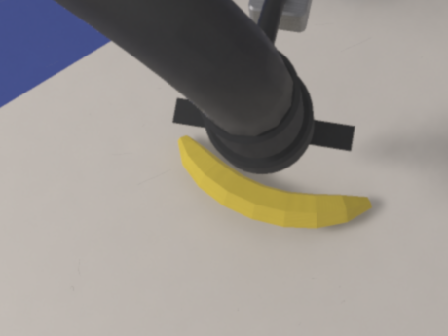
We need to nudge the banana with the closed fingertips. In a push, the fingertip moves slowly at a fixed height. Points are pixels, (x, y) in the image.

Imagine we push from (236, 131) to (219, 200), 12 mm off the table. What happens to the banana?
It slides, and turns counterclockwise by about 25° (seen from above).
